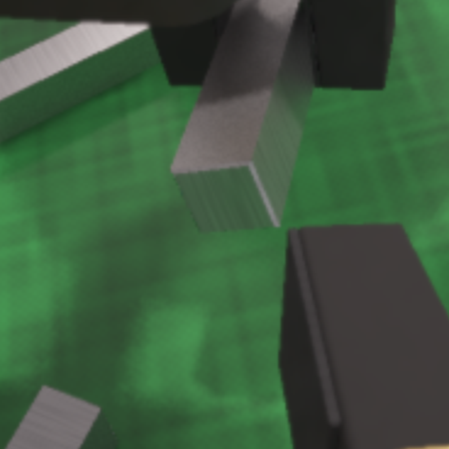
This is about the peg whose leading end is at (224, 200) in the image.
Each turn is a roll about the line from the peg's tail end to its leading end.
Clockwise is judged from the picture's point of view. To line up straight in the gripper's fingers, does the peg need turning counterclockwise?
No

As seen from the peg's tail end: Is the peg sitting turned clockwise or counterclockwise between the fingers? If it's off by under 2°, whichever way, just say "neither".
Clockwise

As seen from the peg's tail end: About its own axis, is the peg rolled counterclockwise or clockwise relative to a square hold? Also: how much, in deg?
11.0° clockwise

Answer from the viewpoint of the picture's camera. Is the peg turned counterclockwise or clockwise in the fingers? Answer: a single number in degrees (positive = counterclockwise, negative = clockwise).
11.0
